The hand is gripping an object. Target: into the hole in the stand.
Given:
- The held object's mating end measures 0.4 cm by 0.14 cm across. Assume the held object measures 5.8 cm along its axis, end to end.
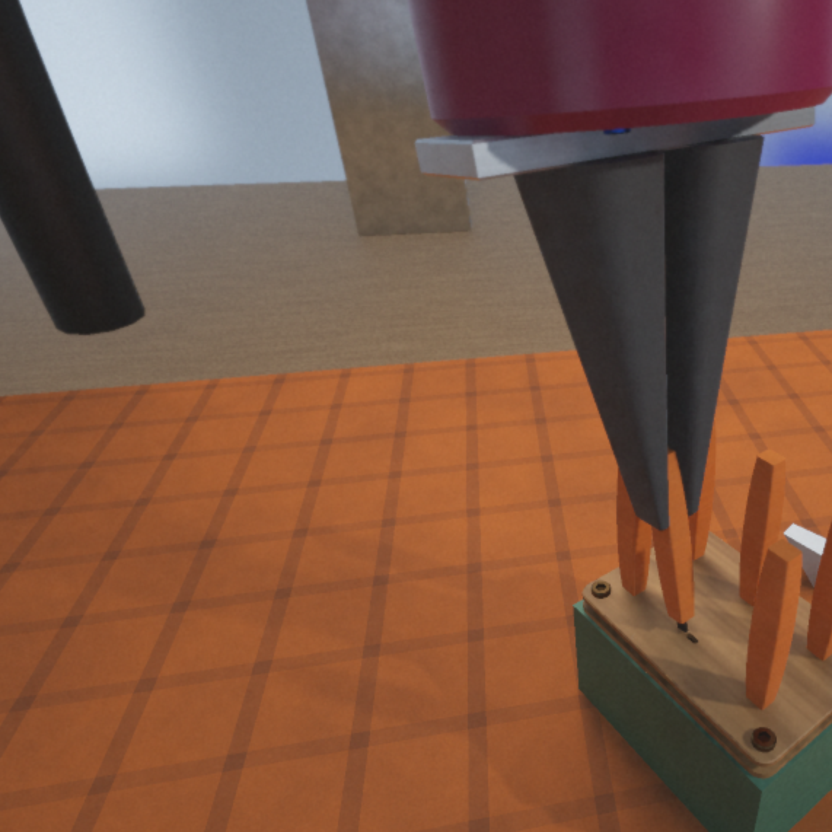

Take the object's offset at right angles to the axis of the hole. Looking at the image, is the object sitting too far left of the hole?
Yes
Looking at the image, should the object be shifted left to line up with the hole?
No
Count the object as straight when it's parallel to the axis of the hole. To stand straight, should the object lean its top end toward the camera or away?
toward
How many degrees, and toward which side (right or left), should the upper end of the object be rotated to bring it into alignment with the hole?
8° to the right
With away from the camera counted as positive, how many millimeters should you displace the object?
-2.4 mm
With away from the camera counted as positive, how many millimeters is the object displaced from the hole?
2.4 mm
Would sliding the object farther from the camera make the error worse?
Yes
